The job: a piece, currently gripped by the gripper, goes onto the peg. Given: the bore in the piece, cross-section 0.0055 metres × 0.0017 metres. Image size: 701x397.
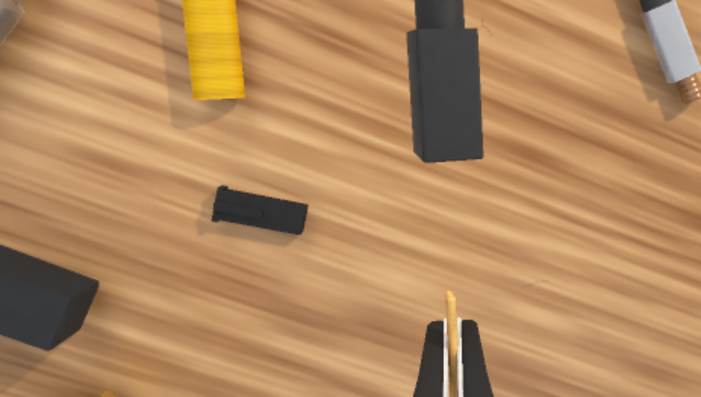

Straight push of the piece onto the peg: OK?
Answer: No. Move the piece 1 mm left and 18 mm away from the camera. Then push it straight on.
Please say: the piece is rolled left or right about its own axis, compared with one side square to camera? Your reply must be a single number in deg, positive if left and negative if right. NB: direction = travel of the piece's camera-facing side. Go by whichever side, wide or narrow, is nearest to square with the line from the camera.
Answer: -9
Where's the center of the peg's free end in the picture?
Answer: (450, 294)
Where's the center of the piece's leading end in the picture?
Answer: (447, 155)
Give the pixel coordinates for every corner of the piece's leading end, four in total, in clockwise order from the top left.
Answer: (413, 153), (468, 149), (484, 159), (423, 163)
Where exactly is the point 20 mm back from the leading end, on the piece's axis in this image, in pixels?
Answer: (440, 31)
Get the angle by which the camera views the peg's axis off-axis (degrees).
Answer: 72°
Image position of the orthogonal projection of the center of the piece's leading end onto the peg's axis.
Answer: (443, 145)
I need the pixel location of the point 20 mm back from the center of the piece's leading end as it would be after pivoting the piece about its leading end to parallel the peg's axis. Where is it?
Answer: (441, 31)
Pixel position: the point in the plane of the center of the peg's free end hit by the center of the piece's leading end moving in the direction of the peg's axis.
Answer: (455, 326)
